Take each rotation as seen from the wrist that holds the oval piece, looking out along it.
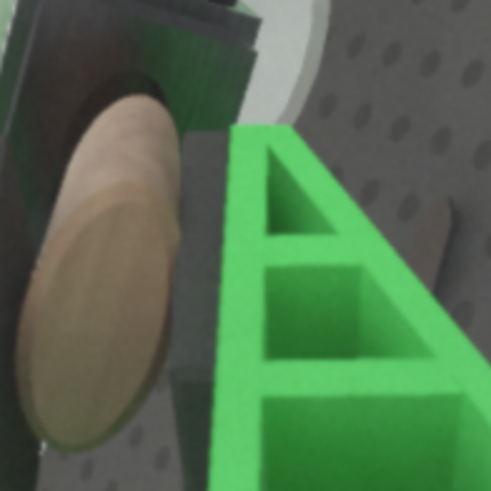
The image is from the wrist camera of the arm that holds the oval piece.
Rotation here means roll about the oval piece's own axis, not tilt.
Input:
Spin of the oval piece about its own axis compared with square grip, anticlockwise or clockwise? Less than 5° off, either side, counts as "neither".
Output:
clockwise

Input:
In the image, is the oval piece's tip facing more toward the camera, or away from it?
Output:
away
